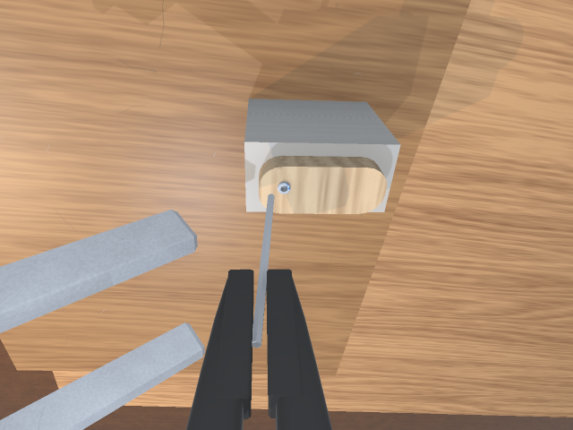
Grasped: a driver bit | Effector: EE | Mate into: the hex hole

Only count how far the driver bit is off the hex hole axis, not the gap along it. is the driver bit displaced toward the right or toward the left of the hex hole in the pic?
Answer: toward the left
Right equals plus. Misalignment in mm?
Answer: -6 mm
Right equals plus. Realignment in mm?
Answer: 6 mm
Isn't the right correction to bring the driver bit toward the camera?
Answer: No
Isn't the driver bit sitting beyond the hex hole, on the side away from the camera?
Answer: No
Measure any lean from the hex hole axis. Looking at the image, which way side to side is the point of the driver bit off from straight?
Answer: Right
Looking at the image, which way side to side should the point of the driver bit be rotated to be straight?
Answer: Left
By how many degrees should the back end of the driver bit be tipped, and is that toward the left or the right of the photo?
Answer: 4.5°, toward the right.
